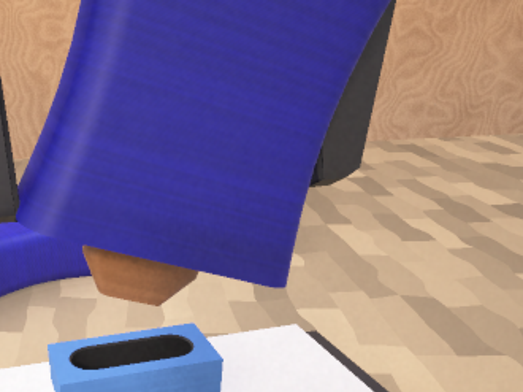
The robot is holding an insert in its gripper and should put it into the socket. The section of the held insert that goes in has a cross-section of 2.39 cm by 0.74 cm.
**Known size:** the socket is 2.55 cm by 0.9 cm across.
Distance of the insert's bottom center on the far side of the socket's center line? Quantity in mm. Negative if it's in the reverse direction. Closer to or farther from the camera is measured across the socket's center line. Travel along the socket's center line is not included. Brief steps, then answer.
Bottom at [129, 297], socket at [131, 351]
Gap along the axis ≈ 11.1 mm
Pushed straight in, it lands at [130, 345]
Its miss has a component of 6.1 px further from the camera
Scale that way ≈ 2.36 px/mm
Offset = 6.1 / 2.36 = 2.6 mm
So: 2.6
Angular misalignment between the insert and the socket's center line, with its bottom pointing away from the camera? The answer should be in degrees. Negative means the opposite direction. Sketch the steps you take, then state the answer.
If it were straight, the insert would be seen about 65° from end-on
It's seen about 72° from end-on
Its top leans 72 - 65 = 7° further from the camera, so its bottom points nearer to the camera
So: -7
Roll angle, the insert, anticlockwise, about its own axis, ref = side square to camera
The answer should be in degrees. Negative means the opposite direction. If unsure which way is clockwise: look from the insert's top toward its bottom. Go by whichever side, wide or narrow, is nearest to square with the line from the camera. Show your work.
Across its bottom, its midline runs from [98, 290] to [160, 303]
Square to the camera, that would run from [97, 287] to [161, 307]
So it's rolled about 19° anticlockwise
So: 19
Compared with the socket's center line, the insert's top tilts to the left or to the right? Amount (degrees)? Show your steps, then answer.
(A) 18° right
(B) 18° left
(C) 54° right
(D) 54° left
Bottom at [129, 297]
30 mm back along its center line: [179, 142]
If it were straight, that would be at [126, 138]
The difference has a component of 53.8 px to the right
At about 5.73 px/mm, that's 53.8 / 5.73 = 9.4 mm
Its top leans asin(9.4 / 30) = 18° that way, so its bottom points to the left
So: A
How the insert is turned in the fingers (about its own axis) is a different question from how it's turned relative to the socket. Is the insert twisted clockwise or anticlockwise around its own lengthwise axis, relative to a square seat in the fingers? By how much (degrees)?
3° clockwise
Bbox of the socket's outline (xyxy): [71, 335, 191, 368]
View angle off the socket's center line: 60°
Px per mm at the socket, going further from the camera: 2.4
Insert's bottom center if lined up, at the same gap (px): [131, 302]
